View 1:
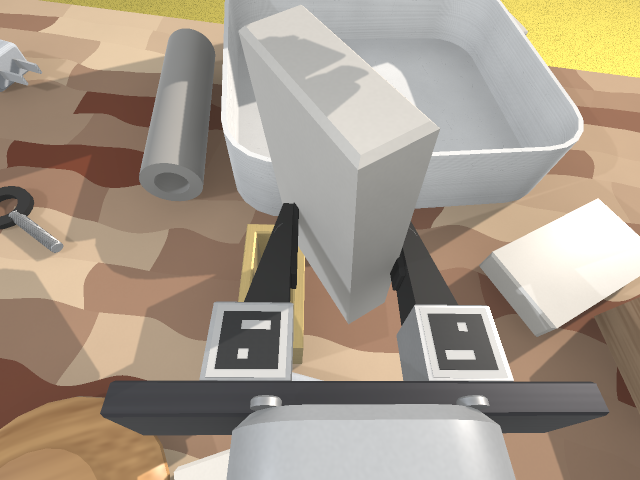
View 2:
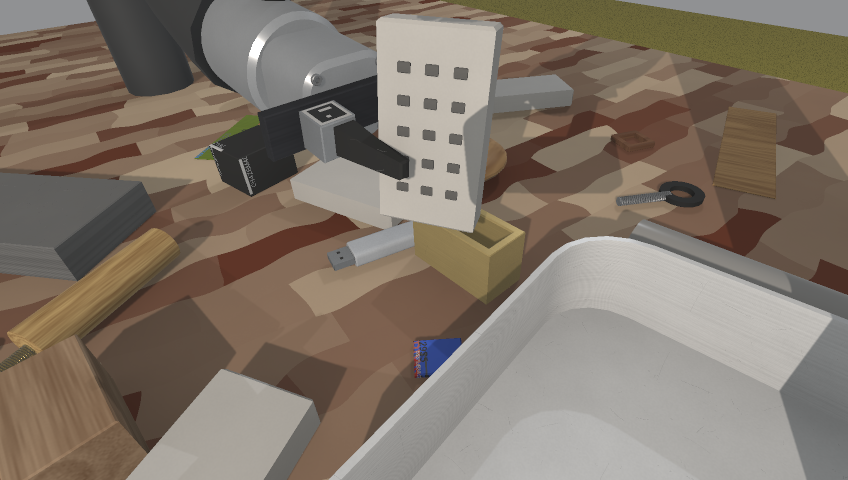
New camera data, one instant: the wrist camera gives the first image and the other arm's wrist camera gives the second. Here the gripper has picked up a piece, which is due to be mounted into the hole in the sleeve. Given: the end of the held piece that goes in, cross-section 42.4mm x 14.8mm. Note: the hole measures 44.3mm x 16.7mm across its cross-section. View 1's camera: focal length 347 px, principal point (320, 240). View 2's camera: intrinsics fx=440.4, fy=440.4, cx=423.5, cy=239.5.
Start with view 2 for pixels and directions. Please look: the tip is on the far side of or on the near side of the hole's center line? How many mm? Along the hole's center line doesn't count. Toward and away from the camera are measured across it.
near side, 16.4 mm

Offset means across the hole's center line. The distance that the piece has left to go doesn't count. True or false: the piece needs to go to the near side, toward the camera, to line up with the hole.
False

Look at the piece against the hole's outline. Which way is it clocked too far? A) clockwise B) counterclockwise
B

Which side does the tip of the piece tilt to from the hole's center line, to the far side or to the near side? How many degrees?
near side, 5.0 degrees

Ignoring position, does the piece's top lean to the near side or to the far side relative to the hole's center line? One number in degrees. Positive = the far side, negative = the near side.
5.0

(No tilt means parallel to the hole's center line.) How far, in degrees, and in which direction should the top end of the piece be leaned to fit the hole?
4.3° to the left

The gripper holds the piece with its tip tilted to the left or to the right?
The tip is tilted to the left.

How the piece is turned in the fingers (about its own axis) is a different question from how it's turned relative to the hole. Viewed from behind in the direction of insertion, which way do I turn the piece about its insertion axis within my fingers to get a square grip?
Clockwise

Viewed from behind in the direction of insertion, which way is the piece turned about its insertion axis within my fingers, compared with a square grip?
Anticlockwise

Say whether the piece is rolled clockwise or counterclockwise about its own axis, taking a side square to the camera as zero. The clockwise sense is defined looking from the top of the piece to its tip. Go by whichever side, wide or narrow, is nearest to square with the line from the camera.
clockwise

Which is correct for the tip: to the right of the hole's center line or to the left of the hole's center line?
left
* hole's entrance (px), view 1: (272, 279)
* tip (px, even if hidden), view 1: (334, 266)
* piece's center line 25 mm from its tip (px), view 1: (332, 232)
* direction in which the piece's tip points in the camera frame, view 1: [0.05, 0.49, 0.87]
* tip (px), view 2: (430, 217)
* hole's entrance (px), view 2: (466, 219)
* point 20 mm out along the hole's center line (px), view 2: (467, 185)
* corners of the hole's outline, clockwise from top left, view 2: (424, 208), (447, 196), (512, 231), (488, 247)
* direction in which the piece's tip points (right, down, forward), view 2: [-0.04, 0.83, 0.55]
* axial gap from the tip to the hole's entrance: 13.5 mm
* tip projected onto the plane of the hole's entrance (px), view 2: (431, 240)
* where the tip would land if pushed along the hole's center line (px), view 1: (331, 281)

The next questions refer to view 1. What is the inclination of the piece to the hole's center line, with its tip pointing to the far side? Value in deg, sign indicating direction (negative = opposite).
0.7

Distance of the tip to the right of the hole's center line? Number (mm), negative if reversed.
23.6

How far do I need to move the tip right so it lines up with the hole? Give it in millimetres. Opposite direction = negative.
-23.6
